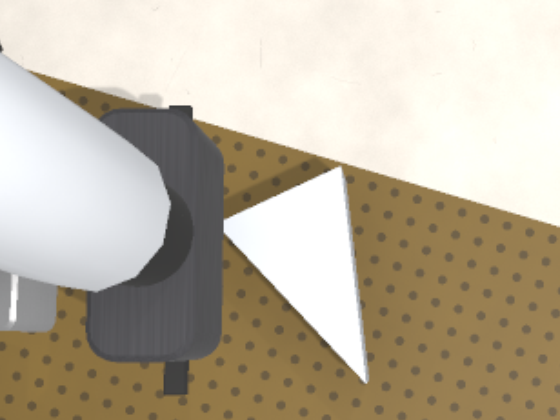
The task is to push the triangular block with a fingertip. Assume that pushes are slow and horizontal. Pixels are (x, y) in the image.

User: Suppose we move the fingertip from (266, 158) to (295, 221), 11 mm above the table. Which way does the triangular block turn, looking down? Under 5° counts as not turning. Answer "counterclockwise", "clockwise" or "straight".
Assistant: straight
